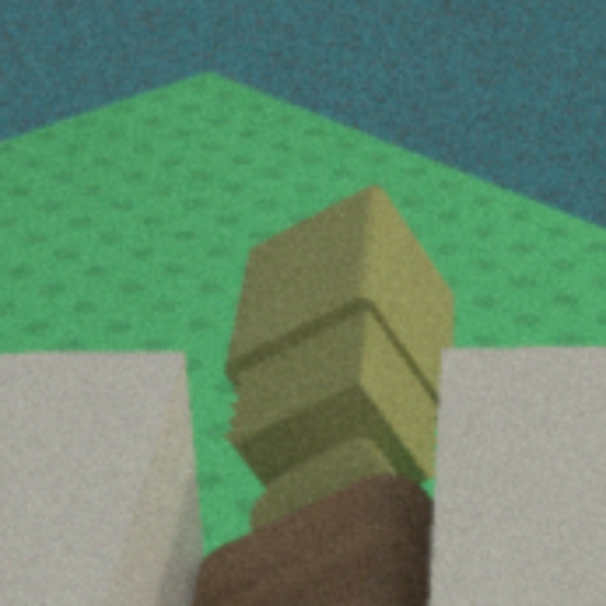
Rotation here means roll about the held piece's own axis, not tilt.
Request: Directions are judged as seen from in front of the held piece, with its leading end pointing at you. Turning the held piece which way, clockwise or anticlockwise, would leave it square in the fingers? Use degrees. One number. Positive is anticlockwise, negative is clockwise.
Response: 29
